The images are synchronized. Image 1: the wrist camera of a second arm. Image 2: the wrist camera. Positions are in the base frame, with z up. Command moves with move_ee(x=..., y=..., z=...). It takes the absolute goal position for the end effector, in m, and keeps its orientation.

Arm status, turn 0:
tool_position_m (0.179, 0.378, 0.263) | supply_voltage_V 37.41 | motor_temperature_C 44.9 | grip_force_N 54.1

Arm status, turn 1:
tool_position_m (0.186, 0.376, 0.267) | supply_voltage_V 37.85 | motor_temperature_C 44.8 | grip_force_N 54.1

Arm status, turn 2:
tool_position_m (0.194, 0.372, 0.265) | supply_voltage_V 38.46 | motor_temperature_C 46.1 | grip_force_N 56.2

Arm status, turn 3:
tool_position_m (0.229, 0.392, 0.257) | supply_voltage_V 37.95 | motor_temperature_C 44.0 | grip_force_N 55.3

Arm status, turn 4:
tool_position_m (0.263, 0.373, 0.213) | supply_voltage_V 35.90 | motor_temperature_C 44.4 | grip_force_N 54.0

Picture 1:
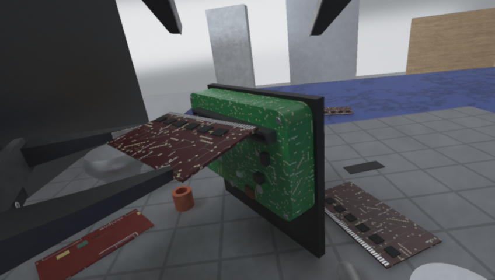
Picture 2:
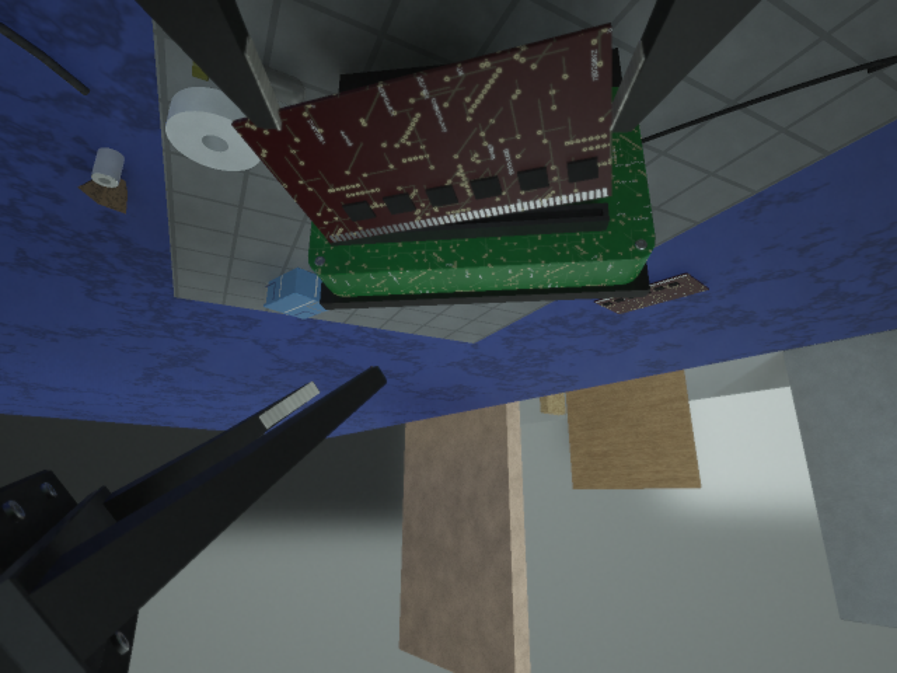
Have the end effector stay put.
move_ee(x=0.263, y=0.373, z=0.213)
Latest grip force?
54.0 N
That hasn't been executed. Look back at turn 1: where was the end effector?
(0.186, 0.376, 0.267)
